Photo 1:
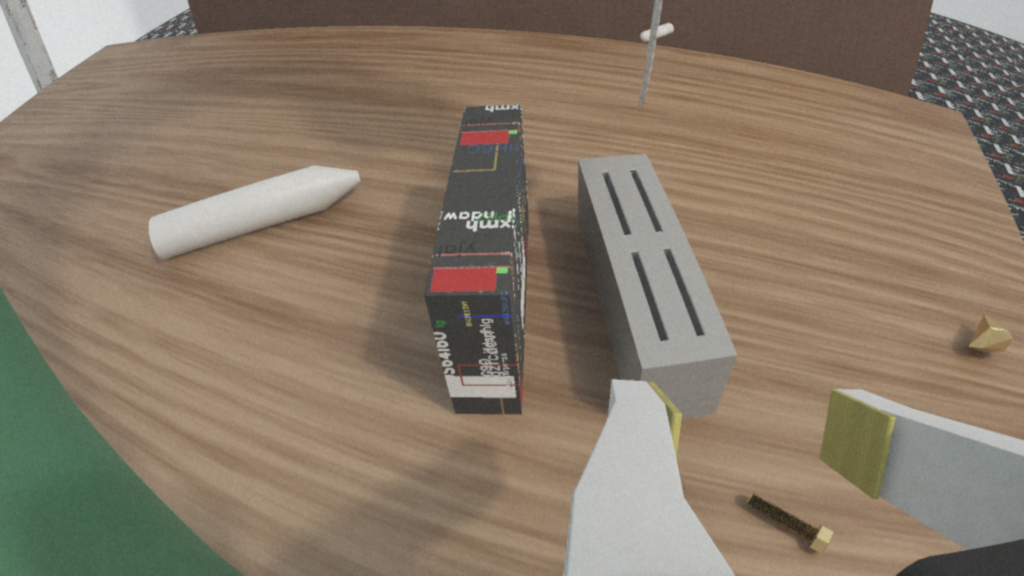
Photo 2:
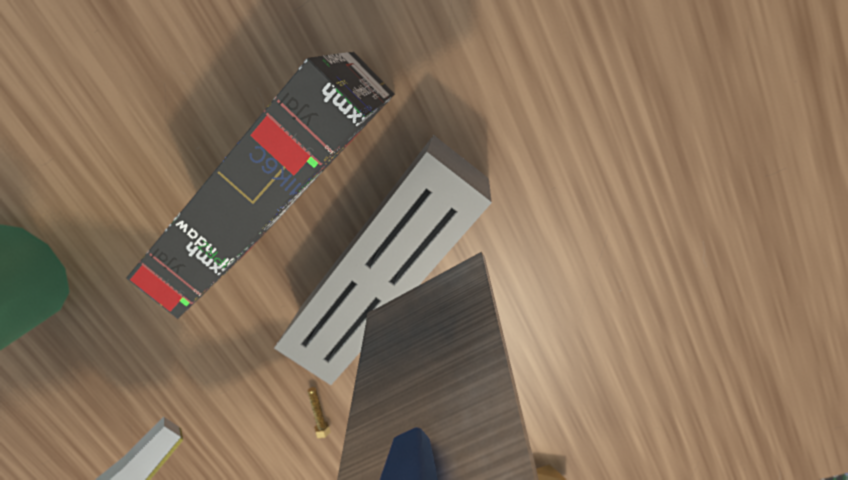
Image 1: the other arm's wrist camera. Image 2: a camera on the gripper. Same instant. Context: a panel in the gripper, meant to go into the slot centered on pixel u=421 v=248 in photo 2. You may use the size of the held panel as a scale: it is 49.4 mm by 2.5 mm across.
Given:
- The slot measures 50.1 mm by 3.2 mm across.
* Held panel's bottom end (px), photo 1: [645, 84]
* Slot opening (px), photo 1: [645, 198]
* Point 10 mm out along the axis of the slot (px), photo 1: [646, 181]
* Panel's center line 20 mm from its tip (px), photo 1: [652, 43]
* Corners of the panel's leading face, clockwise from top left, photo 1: [646, 65], [651, 66], [643, 108], [637, 106]
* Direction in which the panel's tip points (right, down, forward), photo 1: [-0.04, 0.71, 0.70]
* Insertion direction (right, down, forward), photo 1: [0.07, 0.70, 0.71]
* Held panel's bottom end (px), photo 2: [424, 285]
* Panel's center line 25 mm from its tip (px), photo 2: [424, 325]
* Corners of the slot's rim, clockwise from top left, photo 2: [451, 207], [457, 211], [394, 285], [388, 281]
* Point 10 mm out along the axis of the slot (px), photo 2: [419, 256]
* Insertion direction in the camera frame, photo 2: [0.09, -0.38, 0.92]
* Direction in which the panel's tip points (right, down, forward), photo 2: [0.00, -0.43, 0.90]
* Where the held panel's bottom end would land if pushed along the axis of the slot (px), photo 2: [435, 230]
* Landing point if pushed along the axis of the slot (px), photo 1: [638, 184]

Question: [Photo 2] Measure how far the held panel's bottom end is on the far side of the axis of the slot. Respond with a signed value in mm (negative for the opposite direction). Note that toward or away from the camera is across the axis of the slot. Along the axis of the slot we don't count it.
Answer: -10.4

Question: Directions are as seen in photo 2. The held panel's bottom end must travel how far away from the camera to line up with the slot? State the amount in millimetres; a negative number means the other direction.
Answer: +10.4

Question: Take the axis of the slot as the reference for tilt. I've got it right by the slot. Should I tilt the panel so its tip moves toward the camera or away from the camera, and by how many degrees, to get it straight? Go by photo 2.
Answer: Tip away from the camera, 2°

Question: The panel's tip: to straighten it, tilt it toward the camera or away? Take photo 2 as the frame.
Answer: Away, by 2°.

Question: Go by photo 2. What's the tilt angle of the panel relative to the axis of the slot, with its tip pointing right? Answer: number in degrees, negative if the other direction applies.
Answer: -6

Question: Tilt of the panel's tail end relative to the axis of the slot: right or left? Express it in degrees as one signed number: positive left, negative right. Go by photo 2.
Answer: -6

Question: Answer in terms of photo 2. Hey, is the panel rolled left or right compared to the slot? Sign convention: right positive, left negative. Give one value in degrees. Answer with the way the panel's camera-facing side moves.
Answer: +21

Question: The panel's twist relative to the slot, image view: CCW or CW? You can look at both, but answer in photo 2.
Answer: CW

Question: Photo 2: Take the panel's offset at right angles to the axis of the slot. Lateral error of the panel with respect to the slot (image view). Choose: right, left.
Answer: Right

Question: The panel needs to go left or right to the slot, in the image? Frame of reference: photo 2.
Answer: Left
